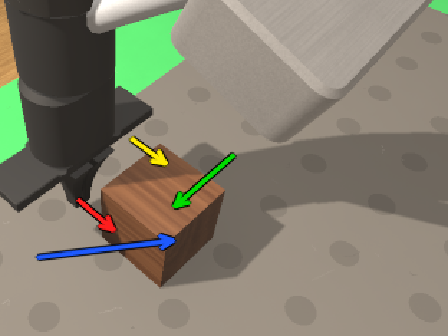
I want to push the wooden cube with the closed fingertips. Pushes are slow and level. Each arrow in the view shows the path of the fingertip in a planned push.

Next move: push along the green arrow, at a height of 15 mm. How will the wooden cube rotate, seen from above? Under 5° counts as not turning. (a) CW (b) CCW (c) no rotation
c
